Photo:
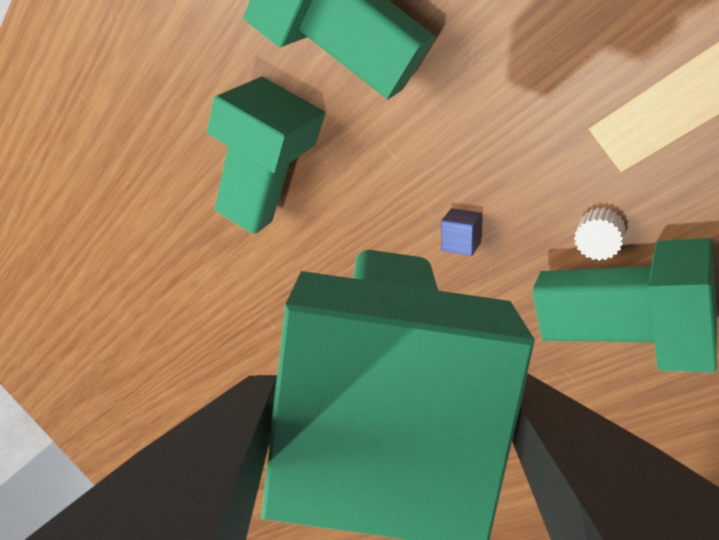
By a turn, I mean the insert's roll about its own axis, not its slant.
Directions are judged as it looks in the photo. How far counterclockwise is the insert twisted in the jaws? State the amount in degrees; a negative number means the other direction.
-9
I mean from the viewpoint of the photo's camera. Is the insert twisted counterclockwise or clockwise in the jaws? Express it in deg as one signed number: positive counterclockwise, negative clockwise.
-9
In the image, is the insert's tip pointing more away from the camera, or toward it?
Away
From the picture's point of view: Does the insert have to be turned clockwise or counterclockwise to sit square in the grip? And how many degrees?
Counterclockwise, 9°
